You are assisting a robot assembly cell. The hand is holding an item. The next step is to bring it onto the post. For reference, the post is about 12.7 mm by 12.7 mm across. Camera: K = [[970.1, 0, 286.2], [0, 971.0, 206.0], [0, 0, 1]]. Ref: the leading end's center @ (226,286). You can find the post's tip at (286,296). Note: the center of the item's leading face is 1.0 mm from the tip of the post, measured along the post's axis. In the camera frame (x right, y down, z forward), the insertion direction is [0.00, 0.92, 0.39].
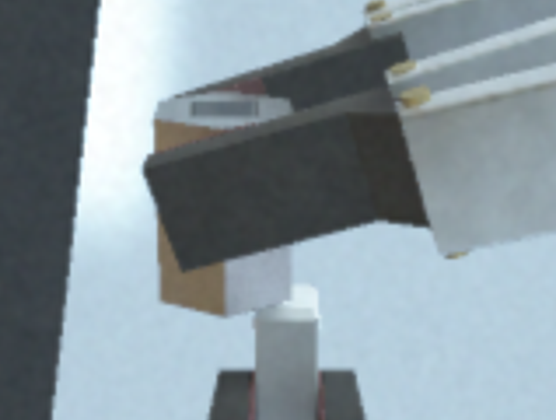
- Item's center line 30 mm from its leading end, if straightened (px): (222,145)
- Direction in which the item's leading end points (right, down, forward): [-0.01, 0.94, 0.33]
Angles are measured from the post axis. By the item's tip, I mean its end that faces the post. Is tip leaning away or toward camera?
toward
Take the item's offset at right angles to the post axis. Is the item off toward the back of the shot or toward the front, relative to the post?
Toward the back
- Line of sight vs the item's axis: 66.0°
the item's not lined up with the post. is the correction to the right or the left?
to the right
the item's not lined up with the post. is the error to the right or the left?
to the left
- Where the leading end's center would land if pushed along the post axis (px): (226,291)
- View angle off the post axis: 61.9°
